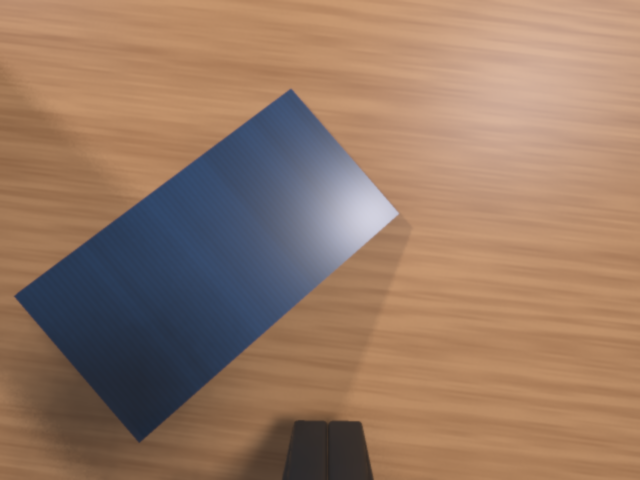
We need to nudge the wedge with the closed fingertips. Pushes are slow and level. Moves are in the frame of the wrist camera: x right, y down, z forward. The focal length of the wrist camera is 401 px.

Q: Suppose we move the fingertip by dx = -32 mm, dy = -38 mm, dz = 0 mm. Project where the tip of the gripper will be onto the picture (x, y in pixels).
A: (224, 322)

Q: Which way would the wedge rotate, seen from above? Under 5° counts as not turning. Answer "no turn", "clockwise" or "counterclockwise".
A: no turn
